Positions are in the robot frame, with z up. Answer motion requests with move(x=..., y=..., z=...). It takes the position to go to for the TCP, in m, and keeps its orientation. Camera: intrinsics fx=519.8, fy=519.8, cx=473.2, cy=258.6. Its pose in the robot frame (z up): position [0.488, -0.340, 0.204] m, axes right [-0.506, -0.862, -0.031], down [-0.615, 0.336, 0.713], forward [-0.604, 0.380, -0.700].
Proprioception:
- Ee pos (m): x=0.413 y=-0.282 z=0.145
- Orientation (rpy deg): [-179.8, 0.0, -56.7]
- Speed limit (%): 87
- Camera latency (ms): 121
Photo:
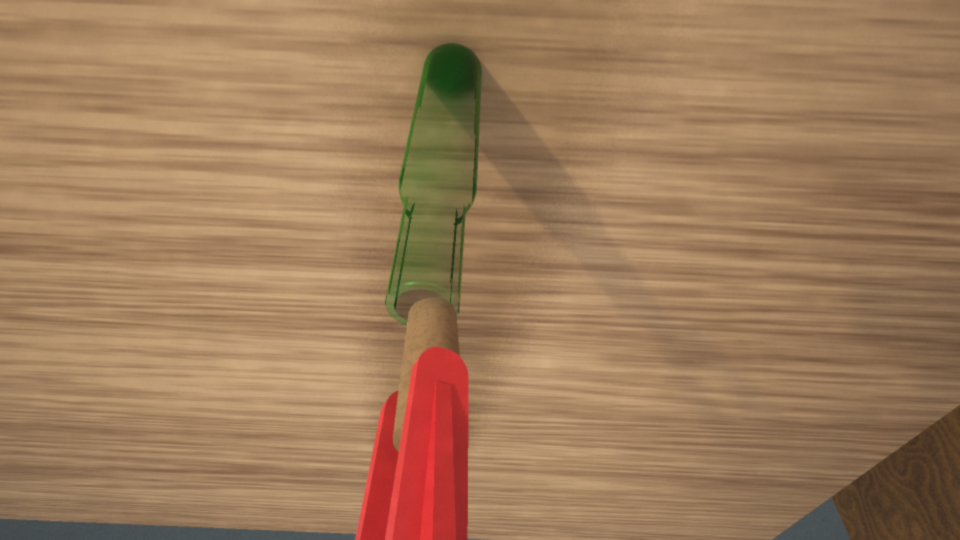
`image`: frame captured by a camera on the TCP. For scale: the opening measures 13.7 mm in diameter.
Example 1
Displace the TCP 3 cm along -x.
move(x=0.383, y=-0.282, z=0.145)

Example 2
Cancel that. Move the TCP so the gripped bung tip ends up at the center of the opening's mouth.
move(x=0.416, y=-0.281, z=0.144)

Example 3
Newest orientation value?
[-179.8, 0.0, -56.7]
